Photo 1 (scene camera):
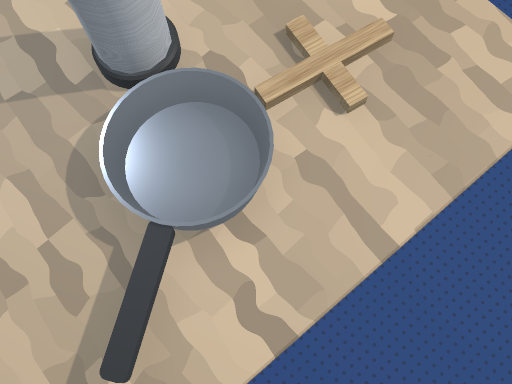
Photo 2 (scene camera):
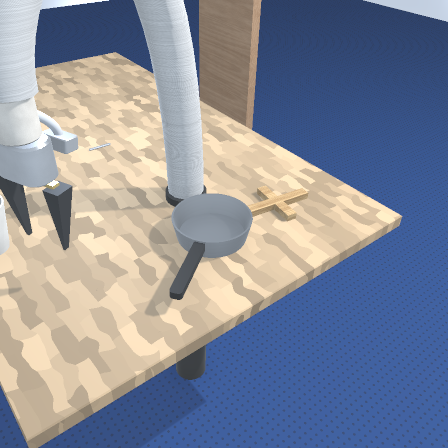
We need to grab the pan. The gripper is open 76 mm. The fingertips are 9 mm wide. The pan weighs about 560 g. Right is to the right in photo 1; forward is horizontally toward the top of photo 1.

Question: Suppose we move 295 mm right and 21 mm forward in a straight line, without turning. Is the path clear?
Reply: Yes.
